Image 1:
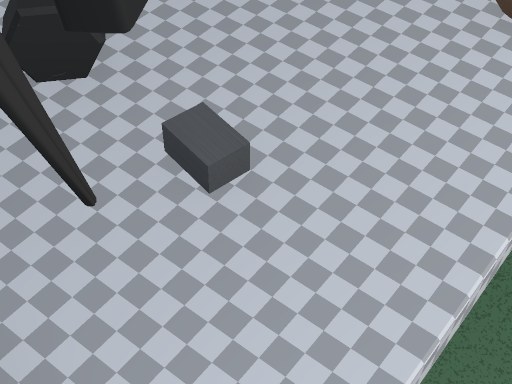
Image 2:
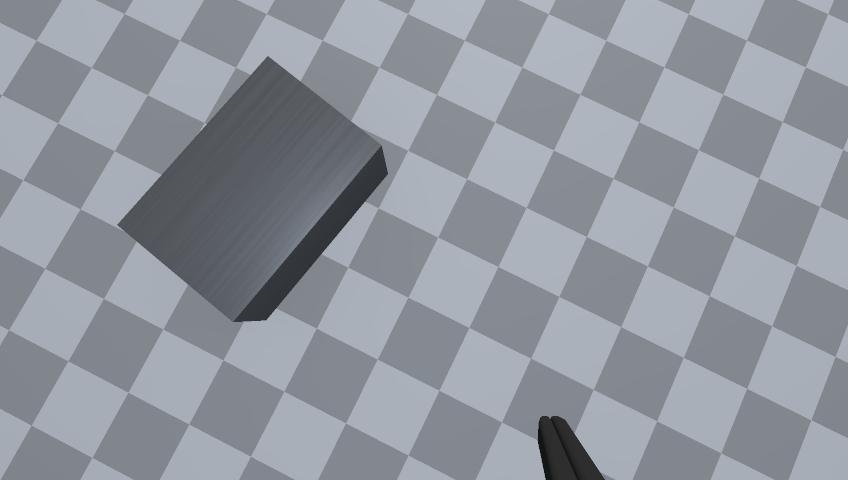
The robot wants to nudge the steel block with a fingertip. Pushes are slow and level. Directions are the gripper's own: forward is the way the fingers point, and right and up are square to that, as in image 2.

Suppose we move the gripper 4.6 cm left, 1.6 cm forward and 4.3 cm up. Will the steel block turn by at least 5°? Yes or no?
Yes

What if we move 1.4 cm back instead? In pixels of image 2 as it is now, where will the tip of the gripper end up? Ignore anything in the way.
[570, 475]

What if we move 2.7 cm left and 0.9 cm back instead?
[401, 457]

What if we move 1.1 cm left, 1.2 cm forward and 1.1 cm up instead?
[482, 343]
